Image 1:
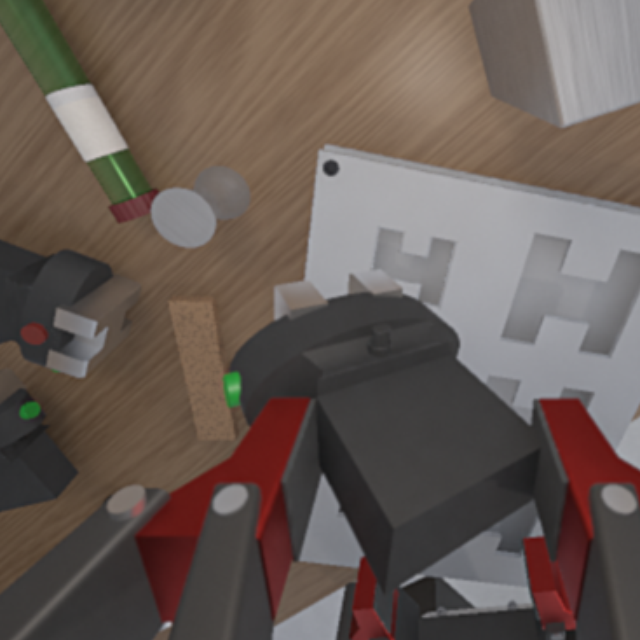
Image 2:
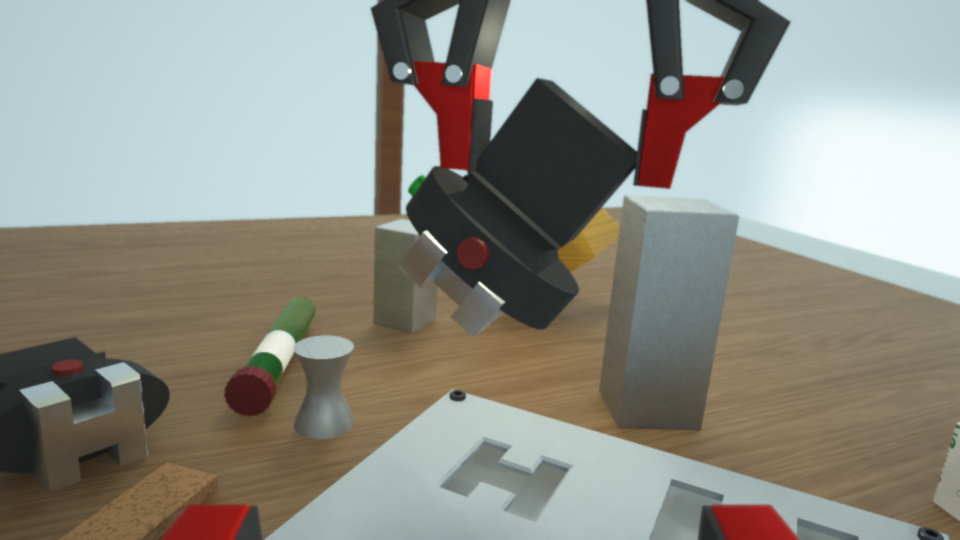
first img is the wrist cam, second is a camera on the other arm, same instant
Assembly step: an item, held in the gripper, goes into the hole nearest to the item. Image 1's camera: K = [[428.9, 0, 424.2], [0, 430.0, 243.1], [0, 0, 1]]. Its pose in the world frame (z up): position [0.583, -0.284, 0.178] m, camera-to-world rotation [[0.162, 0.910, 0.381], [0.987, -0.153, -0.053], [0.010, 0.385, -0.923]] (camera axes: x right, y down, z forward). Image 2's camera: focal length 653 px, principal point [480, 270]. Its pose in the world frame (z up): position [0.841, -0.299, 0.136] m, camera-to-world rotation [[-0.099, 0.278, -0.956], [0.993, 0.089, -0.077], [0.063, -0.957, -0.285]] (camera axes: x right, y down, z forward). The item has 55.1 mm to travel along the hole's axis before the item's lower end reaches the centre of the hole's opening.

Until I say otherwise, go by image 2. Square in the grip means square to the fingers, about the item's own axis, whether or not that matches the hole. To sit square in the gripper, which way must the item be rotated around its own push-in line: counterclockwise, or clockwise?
It must be rotated counterclockwise, by 8.5 degrees.
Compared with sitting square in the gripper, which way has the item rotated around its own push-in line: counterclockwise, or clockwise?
It has rotated clockwise, by 8.5 degrees.
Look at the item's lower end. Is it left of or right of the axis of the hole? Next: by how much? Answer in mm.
left, 20.1 mm
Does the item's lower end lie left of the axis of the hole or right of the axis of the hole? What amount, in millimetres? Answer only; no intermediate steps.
left, 20.1 mm
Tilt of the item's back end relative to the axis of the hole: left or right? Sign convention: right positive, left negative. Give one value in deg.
31.7
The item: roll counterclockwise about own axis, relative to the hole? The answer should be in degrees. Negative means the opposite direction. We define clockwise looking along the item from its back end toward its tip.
4.0
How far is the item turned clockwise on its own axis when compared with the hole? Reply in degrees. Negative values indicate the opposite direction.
-4.0
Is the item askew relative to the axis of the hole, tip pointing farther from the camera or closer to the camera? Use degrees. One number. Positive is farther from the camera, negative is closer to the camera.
11.1
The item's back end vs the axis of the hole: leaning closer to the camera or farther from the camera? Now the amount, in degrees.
closer, 11.1 degrees
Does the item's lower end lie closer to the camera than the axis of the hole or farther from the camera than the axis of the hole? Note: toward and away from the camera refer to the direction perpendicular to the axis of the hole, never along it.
farther
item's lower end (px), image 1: [326, 322]
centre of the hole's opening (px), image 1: [410, 270]
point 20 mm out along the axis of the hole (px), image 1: [408, 293]
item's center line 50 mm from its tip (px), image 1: [420, 443]
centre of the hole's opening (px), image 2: [506, 474]
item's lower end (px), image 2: [455, 290]
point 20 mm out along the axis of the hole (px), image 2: [511, 418]
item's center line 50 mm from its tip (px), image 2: [553, 167]
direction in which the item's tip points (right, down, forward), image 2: [-0.57, 0.72, 0.40]
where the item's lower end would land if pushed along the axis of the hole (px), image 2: [447, 444]
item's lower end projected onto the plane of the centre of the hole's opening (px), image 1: [353, 248]
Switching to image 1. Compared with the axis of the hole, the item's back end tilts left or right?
right
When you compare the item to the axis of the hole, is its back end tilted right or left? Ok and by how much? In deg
right, 33.0 degrees
